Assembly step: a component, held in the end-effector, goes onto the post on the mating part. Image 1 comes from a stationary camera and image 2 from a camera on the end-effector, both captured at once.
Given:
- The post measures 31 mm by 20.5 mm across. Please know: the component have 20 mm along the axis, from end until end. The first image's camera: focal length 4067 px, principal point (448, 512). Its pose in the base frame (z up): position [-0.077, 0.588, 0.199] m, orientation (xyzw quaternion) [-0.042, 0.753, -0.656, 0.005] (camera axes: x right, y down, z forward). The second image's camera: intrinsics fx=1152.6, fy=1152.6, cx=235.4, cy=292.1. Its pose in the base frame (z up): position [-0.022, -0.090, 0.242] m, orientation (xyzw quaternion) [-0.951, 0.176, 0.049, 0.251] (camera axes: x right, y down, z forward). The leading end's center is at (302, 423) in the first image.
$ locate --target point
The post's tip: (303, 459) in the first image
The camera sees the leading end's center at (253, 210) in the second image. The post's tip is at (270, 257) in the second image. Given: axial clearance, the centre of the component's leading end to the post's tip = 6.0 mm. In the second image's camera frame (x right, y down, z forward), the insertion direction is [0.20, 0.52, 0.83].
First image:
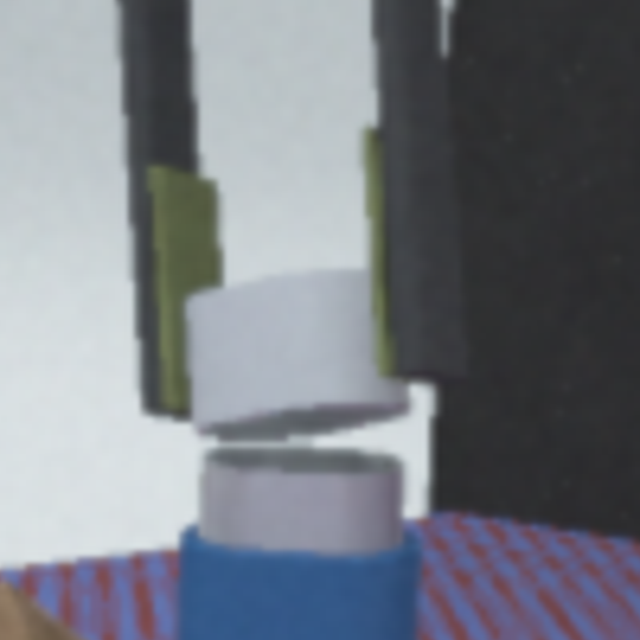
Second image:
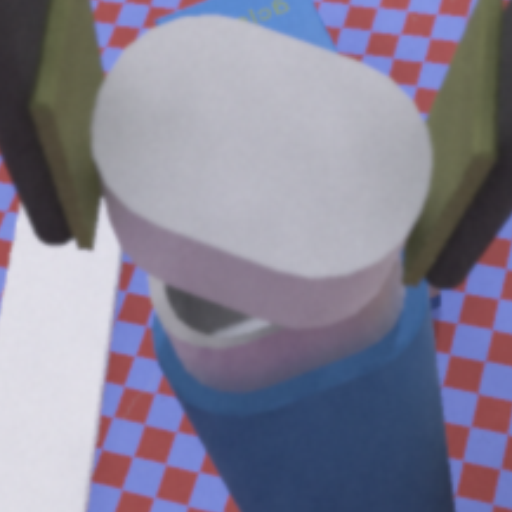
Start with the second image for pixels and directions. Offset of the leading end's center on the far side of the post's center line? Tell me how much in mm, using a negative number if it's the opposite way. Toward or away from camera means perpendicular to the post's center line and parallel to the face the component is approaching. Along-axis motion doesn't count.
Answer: 3
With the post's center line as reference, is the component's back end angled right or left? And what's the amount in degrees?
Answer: 9° right
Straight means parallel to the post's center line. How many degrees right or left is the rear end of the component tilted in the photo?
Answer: 9° right.
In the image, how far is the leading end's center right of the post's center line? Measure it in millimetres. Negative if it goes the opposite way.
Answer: 0
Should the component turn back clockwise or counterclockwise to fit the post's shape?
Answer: counterclockwise
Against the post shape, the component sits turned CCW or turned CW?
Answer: CW
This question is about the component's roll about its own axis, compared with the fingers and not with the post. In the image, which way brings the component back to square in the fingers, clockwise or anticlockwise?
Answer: anticlockwise
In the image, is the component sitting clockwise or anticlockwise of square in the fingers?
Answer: clockwise
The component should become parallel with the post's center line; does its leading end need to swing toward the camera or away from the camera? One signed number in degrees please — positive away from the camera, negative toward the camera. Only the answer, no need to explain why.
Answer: -18
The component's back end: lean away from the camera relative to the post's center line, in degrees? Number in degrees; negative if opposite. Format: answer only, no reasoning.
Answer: -18
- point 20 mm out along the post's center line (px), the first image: (308, 328)
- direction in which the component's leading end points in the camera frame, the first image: [0.07, 0.99, -0.12]
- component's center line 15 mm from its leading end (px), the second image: (259, 161)
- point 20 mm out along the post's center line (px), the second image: (237, 156)
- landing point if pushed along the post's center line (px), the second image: (263, 238)
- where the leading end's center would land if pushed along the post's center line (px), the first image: (301, 463)
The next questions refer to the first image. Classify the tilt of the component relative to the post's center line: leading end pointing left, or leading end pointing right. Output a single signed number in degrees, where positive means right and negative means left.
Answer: 6
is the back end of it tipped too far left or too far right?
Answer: left
